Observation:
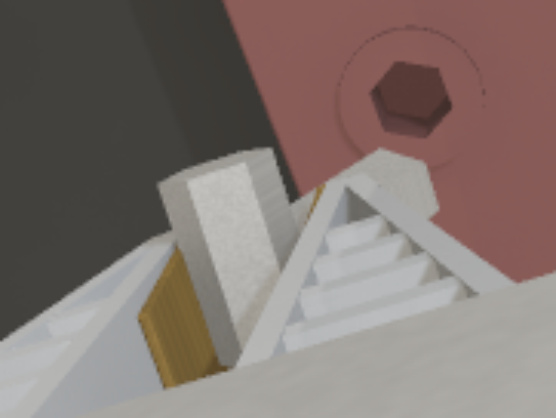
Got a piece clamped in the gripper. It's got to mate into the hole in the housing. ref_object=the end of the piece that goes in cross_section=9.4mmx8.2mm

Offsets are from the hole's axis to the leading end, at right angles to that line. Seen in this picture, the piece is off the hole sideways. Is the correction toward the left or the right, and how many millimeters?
Toward the right, 0.6 mm
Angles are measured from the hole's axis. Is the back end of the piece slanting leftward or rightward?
It slants leftward.
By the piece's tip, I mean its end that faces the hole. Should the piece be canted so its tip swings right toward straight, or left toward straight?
Left
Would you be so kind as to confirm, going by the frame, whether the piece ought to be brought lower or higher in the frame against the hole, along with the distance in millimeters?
Higher, 2.8 mm
